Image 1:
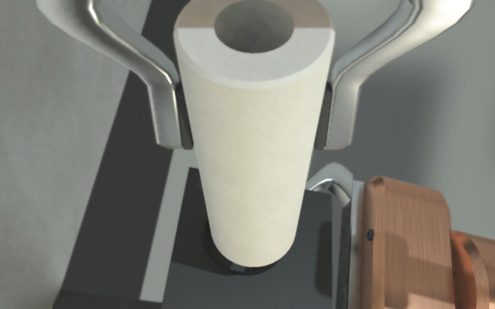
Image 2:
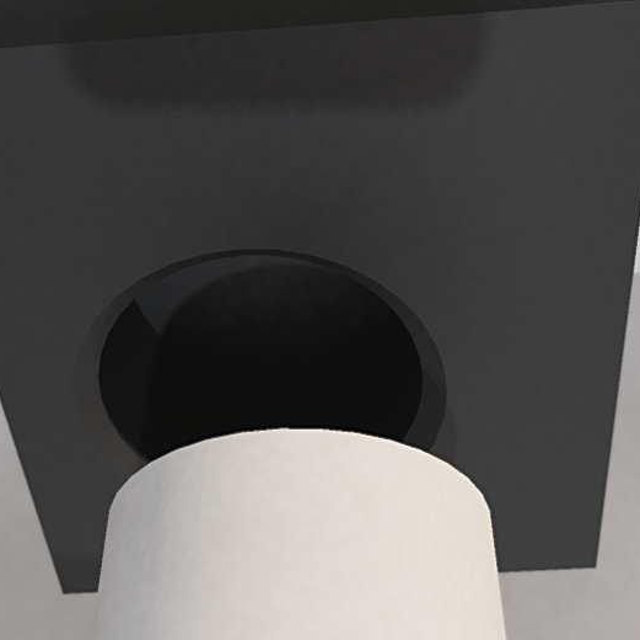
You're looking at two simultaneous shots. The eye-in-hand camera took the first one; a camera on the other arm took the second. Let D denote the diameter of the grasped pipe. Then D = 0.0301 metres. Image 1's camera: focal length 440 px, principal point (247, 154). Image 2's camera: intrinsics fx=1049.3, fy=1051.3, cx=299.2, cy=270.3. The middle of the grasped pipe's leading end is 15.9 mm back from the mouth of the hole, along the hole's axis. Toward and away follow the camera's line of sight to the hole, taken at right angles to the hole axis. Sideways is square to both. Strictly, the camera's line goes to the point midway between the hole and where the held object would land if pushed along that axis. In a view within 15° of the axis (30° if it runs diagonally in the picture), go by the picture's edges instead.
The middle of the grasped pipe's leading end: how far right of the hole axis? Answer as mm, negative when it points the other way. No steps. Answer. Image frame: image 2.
3.7
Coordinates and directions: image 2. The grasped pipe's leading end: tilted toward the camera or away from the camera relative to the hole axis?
toward
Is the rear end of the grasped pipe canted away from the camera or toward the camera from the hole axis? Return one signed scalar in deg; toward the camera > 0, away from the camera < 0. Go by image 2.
-13
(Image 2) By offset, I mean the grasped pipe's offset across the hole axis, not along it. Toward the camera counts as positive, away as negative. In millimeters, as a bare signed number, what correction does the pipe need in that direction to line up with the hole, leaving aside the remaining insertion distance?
-0.7
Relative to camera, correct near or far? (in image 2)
Far
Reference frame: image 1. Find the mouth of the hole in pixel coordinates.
(244, 231)
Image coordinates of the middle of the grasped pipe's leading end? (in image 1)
(253, 225)
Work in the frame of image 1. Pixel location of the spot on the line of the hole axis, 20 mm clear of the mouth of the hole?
(256, 211)
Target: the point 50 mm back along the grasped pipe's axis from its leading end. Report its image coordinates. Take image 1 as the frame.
(253, 145)
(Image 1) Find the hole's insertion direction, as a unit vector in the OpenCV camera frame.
[-0.21, 0.50, 0.84]
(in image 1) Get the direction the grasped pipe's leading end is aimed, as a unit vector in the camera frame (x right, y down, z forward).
[0.01, 0.55, 0.83]
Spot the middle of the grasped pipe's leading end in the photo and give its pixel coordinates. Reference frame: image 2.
(299, 534)
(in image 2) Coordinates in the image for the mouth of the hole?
(260, 403)
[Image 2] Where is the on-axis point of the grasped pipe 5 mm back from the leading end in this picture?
(299, 594)
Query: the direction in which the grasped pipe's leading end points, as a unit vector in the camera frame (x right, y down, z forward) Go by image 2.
[0.01, -0.75, 0.67]
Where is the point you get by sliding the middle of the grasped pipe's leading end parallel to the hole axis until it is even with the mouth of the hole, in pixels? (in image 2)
(300, 398)
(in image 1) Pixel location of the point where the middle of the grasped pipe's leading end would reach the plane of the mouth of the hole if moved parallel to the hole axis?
(244, 240)
